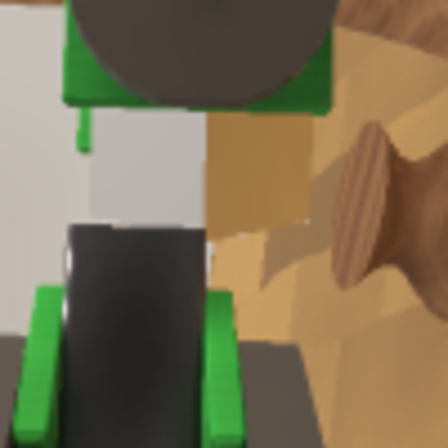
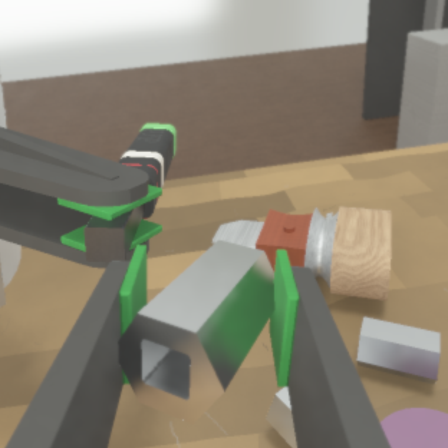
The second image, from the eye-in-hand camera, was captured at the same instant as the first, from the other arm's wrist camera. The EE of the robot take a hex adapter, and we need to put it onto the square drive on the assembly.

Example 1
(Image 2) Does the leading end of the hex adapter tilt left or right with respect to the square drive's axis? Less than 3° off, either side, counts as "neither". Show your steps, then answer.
Leading end at [239, 281]
30 mm back along its center line: [174, 358]
If it were straight, that would be at [245, 373]
The difference has a component of 69.6 px left
At about 5.49 px/mm, that's 69.6 / 5.49 = 12.7 mm
Its rear end leans asin(12.7 / 30) = 25° that way, so its leading end points right
So: Right
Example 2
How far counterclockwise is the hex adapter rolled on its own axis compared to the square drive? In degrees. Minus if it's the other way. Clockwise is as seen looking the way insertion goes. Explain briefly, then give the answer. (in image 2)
Across its leading end, its midline runs from [199, 270] to [281, 293]
Matched to the square drive, that would run from [199, 270] to [281, 293]
So it's rolled about 0°
So: 0
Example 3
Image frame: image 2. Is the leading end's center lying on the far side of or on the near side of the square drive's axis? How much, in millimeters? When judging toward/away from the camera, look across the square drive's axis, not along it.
0.0 mm
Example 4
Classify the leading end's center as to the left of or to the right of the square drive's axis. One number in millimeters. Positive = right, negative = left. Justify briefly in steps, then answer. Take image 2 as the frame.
Leading end at [239, 281], square drive at [104, 245]
Gap along the axis ≈ 5.5 mm
Pushed straight on, it lands at [238, 269]
Its miss has a component of 135.7 px right
Scale that way ≈ 4.05 px/mm
Offset = 135.7 / 4.05 = 33.5 mm
So: +33.5
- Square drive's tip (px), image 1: [137, 230]
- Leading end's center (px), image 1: [197, 199]
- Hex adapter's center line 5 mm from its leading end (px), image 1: [199, 149]
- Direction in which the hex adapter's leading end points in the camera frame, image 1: [-0.04, 0.96, 0.27]
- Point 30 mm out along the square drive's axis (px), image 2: [64, 323]
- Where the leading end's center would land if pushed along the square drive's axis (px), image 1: [196, 257]
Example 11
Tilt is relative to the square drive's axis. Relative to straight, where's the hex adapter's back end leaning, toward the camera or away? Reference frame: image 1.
It's leaning toward the camera.
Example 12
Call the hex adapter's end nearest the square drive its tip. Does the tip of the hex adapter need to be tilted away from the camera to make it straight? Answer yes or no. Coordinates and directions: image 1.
no
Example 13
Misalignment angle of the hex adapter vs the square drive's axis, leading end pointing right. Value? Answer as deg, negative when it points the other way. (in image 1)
0
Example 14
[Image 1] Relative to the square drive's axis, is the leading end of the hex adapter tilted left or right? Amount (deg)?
0°
